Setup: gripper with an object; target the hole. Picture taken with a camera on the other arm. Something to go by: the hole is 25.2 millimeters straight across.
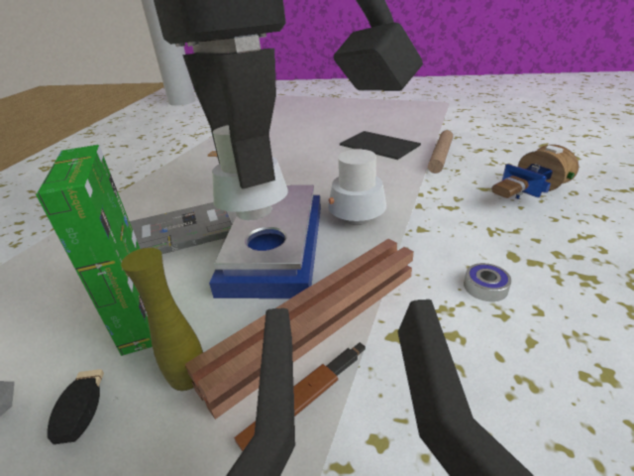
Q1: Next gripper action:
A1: Swing the object's back end 6.0° to the near side, pivoting on its lower end. Move the object 4.3 mm right and 3.3 mm to the near side. Then guide it straight in.
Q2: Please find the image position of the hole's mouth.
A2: (265, 238)
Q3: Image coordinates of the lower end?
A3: (254, 212)
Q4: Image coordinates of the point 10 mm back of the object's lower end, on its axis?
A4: (251, 197)
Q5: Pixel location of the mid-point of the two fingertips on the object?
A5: (245, 173)
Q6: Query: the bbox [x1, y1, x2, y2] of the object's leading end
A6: [237, 205, 271, 220]
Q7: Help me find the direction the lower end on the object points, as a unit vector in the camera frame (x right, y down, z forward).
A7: [0.10, 0.87, 0.48]
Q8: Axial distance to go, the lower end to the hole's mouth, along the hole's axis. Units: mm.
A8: 17.9 mm
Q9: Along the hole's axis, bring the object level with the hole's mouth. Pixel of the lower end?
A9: (258, 236)
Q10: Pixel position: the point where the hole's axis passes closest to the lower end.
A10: (261, 214)
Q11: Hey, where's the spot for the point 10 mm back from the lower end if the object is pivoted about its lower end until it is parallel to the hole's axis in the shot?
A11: (251, 198)
